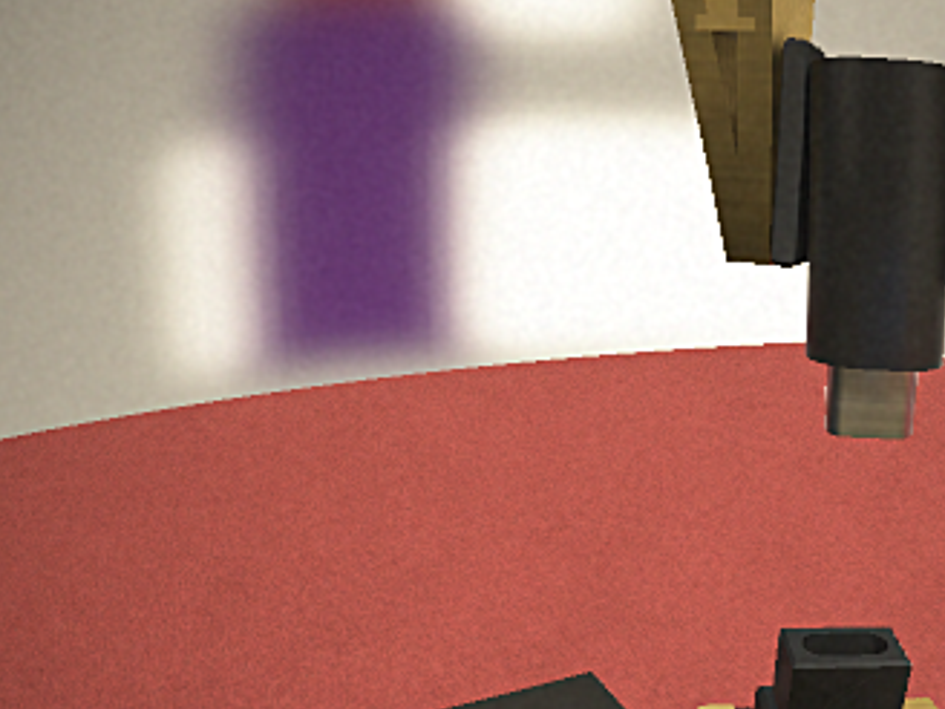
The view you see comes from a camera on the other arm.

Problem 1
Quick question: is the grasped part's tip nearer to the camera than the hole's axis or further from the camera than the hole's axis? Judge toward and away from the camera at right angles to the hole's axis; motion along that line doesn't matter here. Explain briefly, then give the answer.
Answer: Tip at (868, 432), hole at (845, 643)
Gap along the axis ≈ 22.6 mm
Pushed straight in, it lands at (838, 649)
Its miss has a component of 6.9 px nearer to the camera
Scale that way ≈ 5.08 px/mm
Offset = 6.9 / 5.08 = 1.4 mm
Answer: nearer

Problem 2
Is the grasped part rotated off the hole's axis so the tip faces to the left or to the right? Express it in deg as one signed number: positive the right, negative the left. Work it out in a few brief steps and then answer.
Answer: Tip at (868, 432)
30 mm back along its center line: (883, 89)
If it were straight, that would be at (898, 91)
The difference has a component of 14.8 px to the left
At about 12.12 px/mm, that's 14.8 / 12.12 = 1.2 mm
Its rear end leans asin(1.2 / 30) = 2° that way, so its tip points to the right
Answer: 2

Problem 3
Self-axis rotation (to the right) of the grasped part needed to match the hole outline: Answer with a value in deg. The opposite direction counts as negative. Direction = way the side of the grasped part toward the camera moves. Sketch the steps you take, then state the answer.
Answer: Across its tip, its midline runs from (826, 430) to (909, 435)
Matched to the hole, that would run from (827, 433) to (907, 432)
So it's rolled about 11° to the left
Answer: 11

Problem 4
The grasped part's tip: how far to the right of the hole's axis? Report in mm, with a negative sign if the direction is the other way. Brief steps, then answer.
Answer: Tip at (868, 432), hole at (845, 643)
Gap along the axis ≈ 22.6 mm
Pushed straight in, it lands at (838, 649)
Its miss has a component of 5.8 px to the left
Scale that way ≈ 9.83 px/mm
Offset = 5.8 / 9.83 = 0.6 mm
Answer: -0.6

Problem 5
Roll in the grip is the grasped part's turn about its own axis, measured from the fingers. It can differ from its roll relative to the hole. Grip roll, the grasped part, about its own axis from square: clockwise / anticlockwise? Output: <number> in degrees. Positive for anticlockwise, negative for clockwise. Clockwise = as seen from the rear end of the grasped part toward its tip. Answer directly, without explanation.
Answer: 16

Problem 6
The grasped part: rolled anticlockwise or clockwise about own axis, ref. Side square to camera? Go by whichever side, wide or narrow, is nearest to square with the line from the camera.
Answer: anticlockwise

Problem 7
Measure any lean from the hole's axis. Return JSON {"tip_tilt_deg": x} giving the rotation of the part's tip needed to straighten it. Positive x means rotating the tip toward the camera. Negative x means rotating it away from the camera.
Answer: {"tip_tilt_deg": 2}

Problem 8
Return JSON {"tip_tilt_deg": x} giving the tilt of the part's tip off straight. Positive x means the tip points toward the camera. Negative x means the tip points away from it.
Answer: {"tip_tilt_deg": -2}

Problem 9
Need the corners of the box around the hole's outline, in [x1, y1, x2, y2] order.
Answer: [801, 632, 888, 655]
